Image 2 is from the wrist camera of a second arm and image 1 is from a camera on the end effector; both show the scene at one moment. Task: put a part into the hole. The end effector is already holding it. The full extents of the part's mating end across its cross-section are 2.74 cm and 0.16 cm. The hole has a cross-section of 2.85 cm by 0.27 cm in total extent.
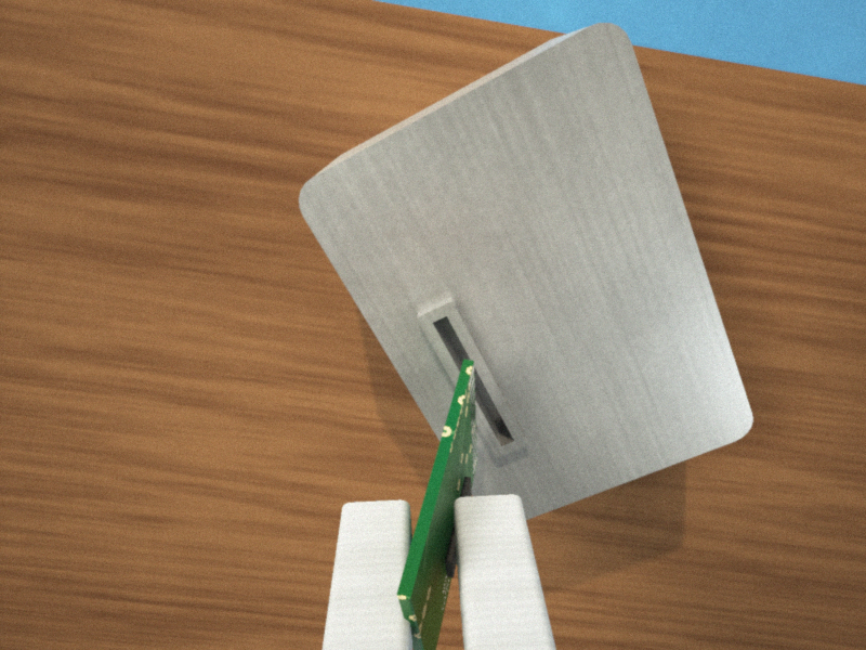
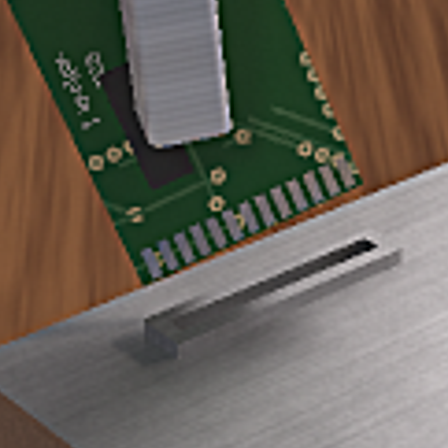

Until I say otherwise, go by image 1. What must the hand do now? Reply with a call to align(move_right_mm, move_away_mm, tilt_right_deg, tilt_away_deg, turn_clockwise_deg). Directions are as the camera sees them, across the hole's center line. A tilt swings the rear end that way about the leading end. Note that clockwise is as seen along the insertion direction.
align(1.3, -2.1, 16, -18, -25)
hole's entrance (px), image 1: (475, 384)
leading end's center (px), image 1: (471, 414)
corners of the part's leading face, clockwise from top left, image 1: (463, 358), (474, 359), (477, 461), (469, 459)
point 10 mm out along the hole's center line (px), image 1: (479, 416)
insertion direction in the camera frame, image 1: [0.00, -0.40, 0.91]
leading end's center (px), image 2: (253, 234)
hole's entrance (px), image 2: (276, 282)
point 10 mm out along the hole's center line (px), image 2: (273, 206)
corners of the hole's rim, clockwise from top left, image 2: (168, 320), (364, 238), (379, 246), (182, 330)
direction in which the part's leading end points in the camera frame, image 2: [0.38, 0.85, 0.36]
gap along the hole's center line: 6.1 mm
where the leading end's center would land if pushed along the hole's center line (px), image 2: (254, 280)
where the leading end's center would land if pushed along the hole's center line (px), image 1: (469, 395)
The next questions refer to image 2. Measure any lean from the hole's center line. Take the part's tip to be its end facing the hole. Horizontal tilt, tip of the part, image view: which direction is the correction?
Left
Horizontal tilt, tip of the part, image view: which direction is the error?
Right
